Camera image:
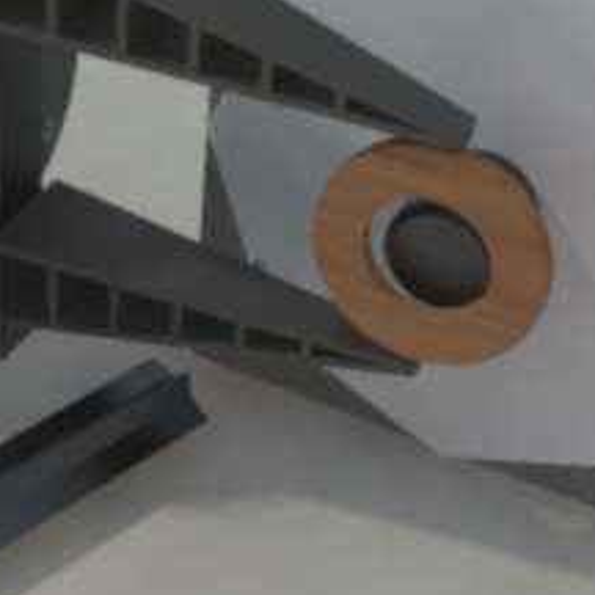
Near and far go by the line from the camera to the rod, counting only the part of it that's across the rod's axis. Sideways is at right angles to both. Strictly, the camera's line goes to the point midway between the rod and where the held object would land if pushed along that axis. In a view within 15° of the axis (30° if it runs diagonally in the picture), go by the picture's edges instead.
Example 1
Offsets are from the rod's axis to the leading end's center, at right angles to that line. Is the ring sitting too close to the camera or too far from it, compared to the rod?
Too close
